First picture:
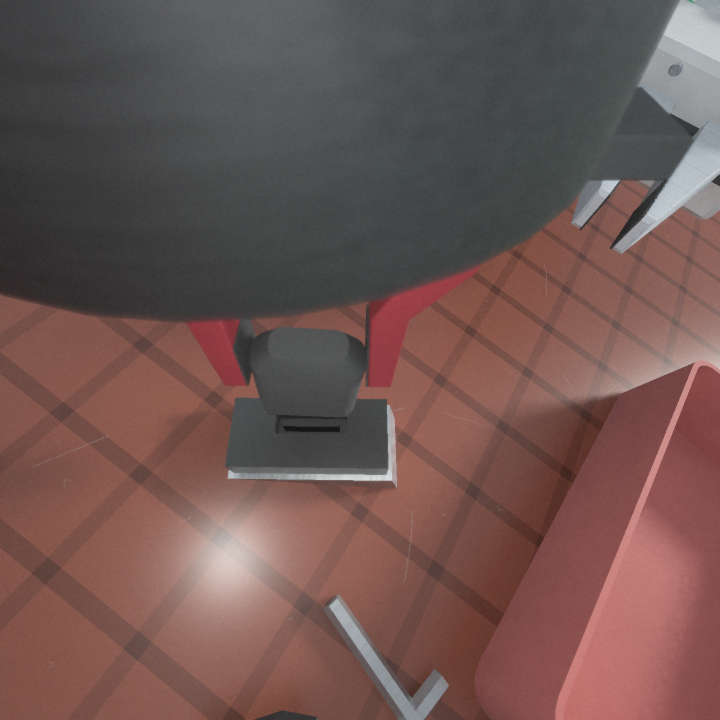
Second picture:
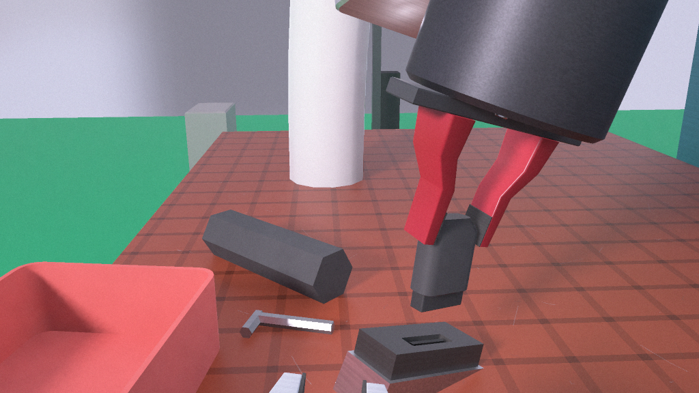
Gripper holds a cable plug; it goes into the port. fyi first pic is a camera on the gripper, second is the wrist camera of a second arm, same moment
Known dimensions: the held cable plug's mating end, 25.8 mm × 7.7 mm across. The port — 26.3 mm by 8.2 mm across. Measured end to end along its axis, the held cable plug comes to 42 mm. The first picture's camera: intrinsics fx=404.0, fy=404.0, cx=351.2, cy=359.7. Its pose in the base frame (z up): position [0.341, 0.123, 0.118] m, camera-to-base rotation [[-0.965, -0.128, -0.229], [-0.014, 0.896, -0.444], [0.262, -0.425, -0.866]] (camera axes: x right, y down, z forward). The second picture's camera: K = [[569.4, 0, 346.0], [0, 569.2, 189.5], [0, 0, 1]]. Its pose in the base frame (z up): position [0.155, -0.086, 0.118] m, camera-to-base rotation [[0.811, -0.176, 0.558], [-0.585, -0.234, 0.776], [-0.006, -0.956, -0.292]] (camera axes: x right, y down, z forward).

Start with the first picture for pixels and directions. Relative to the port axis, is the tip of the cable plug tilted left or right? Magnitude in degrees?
left, 6°
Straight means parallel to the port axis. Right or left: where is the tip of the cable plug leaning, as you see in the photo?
left
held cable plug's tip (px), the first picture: [308, 404]
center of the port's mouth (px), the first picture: [310, 422]
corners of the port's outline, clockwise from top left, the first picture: [276, 411], [347, 412], [346, 434], [273, 433]
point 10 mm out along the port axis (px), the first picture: [308, 413]
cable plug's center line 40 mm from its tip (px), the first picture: [308, 347]
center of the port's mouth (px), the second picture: [427, 339]
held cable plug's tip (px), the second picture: [436, 305]
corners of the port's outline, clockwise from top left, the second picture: [400, 337], [440, 333], [453, 341], [413, 346]
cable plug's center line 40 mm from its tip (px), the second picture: [450, 220]
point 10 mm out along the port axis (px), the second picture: [432, 319]
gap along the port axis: 17.0 mm
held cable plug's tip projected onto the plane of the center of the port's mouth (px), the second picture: [427, 340]
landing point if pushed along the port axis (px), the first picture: [313, 421]
